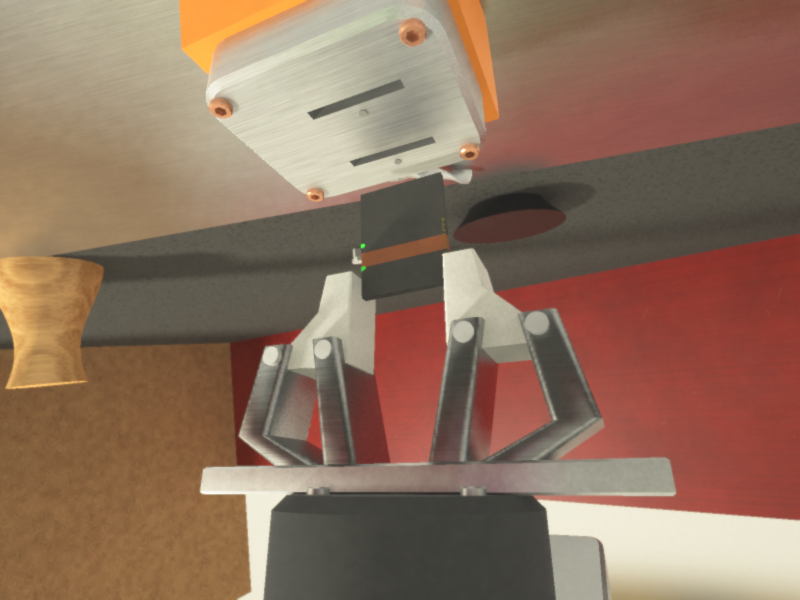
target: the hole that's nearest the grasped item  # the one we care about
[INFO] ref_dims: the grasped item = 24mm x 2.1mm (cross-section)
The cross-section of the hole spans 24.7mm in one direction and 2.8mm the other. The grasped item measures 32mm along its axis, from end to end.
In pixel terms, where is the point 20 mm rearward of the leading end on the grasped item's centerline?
(403, 249)
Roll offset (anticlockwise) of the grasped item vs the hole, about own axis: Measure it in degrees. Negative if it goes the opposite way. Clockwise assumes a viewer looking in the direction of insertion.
-1
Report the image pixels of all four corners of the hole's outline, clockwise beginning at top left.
(349, 161), (432, 136), (436, 142), (354, 166)
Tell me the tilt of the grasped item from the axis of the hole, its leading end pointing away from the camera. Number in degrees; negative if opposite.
0
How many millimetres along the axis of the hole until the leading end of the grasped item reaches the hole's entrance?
7 mm
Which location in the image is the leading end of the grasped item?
(400, 185)
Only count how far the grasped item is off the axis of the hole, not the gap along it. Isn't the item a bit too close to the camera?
No
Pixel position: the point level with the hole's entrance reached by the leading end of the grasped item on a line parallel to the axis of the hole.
(400, 164)
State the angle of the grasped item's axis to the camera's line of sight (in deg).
55
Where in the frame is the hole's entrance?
(391, 152)
